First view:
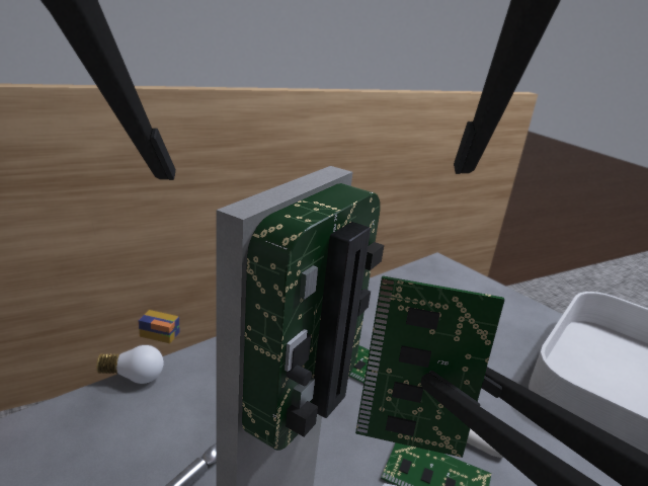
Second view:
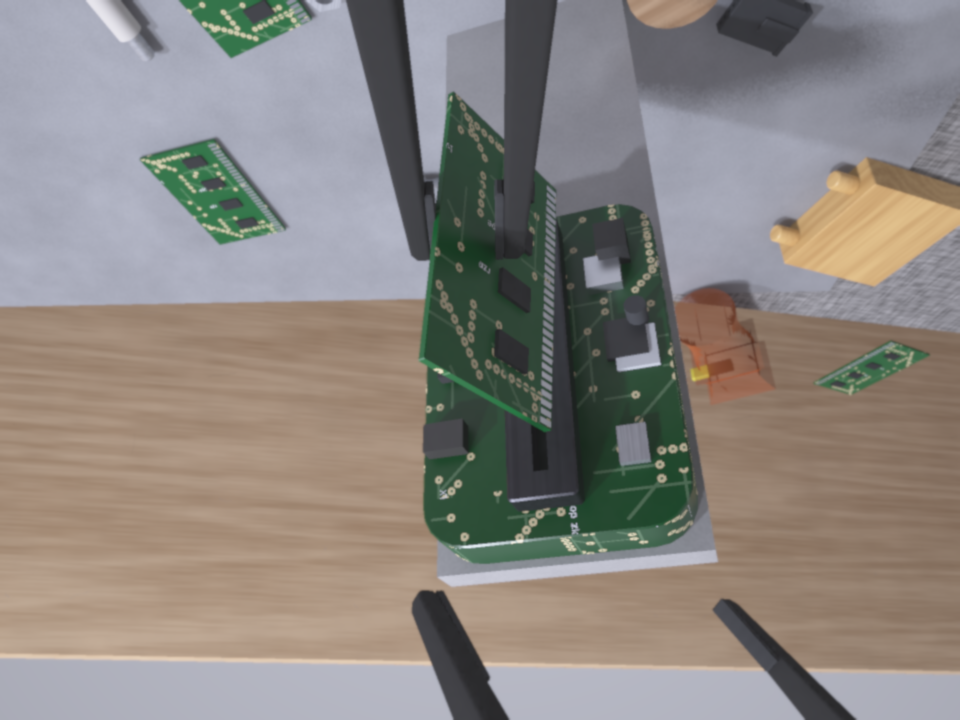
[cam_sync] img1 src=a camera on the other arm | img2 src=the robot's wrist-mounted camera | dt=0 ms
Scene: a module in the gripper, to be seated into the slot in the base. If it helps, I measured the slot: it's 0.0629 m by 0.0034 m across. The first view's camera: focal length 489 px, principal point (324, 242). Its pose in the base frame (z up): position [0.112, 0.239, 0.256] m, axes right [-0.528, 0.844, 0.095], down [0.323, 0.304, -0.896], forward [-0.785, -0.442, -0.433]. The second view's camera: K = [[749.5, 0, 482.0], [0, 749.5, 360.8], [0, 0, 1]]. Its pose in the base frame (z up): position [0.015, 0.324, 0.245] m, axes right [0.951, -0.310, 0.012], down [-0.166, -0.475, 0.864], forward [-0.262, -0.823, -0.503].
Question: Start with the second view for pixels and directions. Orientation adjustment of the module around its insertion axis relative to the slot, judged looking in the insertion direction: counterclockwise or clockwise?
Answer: counterclockwise
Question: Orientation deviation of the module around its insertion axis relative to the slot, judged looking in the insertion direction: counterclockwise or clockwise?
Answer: clockwise
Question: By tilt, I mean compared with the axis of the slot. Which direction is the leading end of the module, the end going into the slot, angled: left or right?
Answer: right
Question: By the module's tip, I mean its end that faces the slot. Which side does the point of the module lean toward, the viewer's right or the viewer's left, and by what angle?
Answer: The viewer's right, 20°
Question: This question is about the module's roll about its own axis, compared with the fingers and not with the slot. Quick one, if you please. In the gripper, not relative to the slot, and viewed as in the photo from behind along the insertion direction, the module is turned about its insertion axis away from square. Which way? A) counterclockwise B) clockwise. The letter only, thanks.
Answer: B
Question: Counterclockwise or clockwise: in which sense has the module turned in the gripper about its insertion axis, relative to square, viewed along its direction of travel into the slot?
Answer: Clockwise
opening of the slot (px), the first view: (347, 329)
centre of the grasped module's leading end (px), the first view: (367, 359)
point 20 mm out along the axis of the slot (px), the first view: (398, 351)
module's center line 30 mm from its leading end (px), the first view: (458, 377)
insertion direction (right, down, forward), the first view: [-0.84, -0.30, 0.44]
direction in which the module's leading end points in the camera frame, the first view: [-0.98, -0.17, 0.14]
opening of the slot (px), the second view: (533, 344)
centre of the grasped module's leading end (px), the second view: (551, 301)
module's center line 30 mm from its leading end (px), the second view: (463, 233)
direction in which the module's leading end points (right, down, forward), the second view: [0.63, 0.38, 0.68]
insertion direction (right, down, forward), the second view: [0.31, 0.48, 0.82]
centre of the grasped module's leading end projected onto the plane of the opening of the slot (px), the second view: (564, 330)
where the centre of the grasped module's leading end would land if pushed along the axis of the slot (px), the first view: (335, 344)
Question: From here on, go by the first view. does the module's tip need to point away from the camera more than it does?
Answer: yes
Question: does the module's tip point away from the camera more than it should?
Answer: no
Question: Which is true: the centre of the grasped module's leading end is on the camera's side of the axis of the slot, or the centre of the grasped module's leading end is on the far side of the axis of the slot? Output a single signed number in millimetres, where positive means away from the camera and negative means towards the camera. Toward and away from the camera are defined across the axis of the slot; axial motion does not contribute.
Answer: -4.2
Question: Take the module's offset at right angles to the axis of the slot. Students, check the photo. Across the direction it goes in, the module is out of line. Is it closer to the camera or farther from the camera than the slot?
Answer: Closer
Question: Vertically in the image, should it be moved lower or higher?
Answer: Higher
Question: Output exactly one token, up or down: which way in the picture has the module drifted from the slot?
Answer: down
